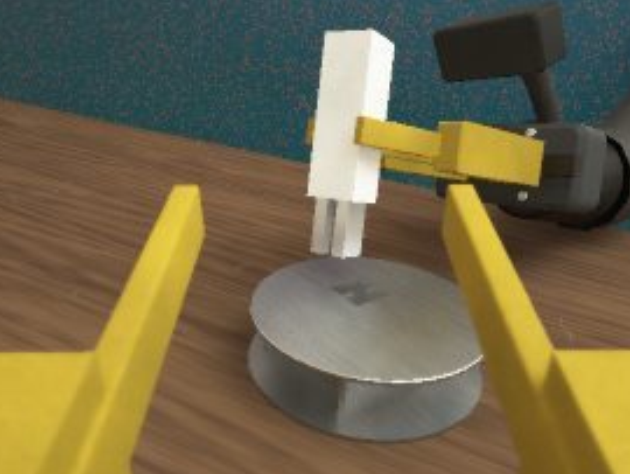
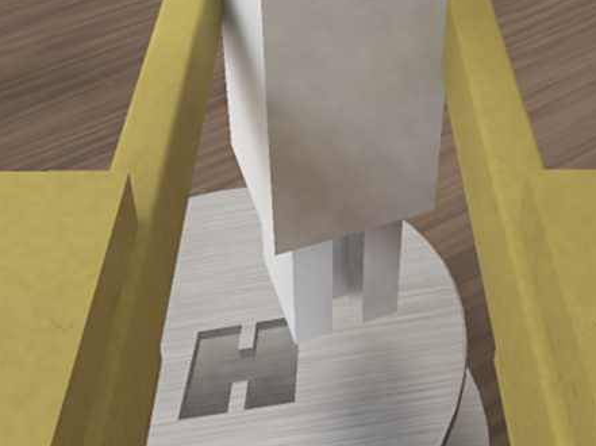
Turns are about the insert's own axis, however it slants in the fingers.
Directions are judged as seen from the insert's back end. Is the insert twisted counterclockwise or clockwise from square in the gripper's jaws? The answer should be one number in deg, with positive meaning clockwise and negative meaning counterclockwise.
-20

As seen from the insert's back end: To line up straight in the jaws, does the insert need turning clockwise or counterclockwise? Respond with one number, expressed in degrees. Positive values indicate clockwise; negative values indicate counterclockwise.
20

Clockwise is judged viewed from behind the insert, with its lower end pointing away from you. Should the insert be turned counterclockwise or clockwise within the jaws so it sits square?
Clockwise
